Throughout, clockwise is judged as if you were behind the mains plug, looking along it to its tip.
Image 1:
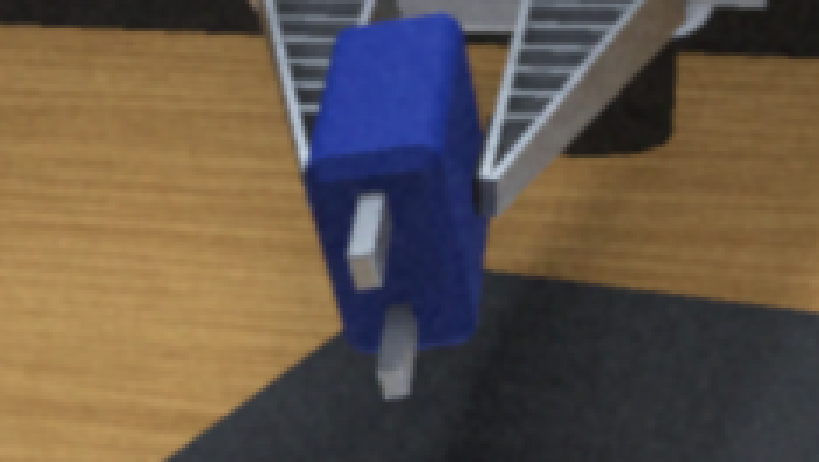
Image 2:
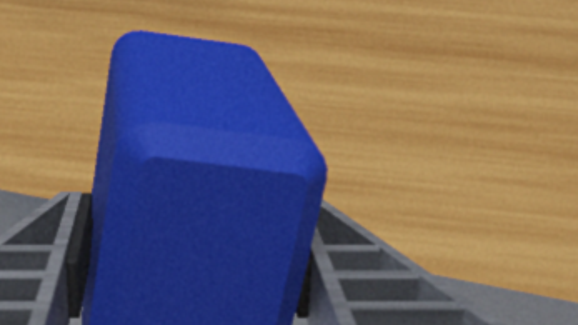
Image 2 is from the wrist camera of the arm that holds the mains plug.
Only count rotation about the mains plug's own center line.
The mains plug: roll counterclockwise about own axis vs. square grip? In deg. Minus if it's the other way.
-9
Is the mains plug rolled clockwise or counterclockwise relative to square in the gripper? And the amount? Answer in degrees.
clockwise, 9°
